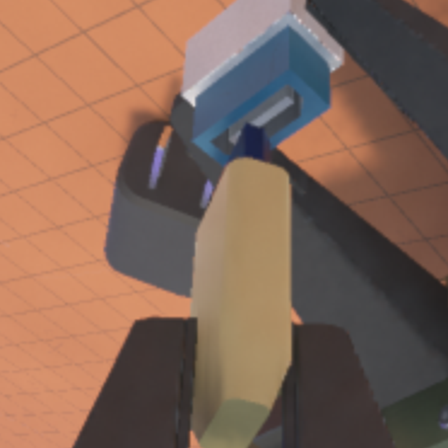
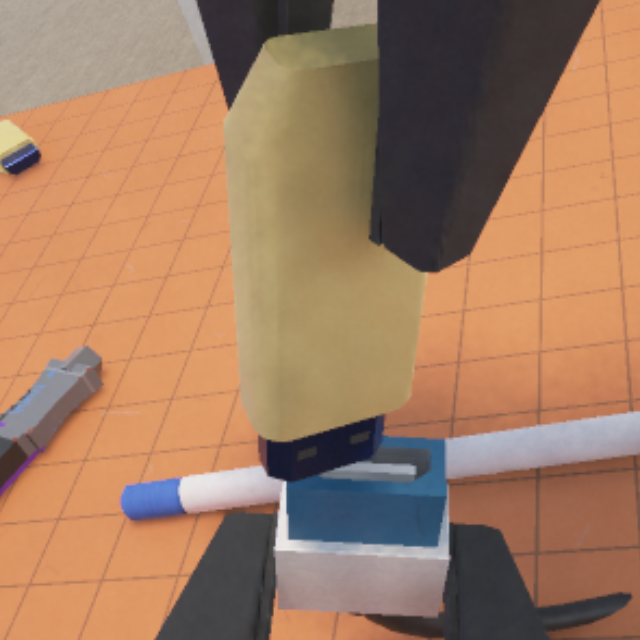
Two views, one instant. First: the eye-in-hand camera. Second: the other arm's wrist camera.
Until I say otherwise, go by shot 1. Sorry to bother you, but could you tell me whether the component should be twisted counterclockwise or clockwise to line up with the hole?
Clockwise
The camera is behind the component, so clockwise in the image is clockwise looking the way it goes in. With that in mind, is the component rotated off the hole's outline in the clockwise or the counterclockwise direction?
It's rotated off in the counterclockwise direction.
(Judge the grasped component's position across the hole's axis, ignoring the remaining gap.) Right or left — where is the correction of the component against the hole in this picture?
Right
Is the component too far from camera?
Yes
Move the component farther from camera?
No
